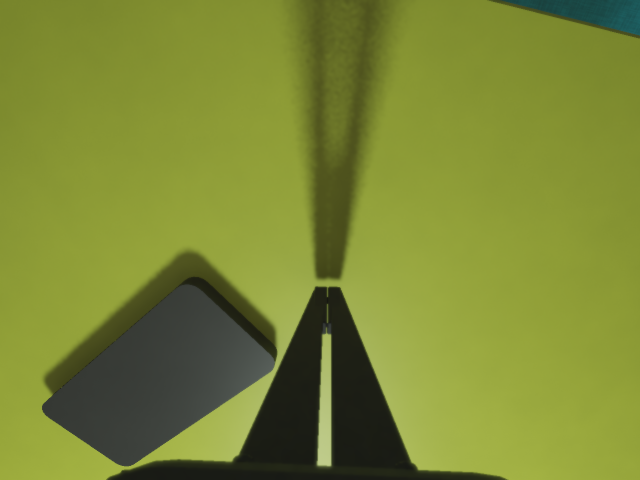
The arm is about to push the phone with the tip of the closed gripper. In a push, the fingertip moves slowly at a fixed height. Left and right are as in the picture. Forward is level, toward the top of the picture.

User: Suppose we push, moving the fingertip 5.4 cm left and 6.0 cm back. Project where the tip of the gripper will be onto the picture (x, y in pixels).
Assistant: (244, 371)

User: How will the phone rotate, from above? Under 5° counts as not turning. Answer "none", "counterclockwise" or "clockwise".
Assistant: clockwise

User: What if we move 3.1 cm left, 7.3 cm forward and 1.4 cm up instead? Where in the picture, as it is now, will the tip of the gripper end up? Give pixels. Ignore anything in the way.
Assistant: (260, 161)
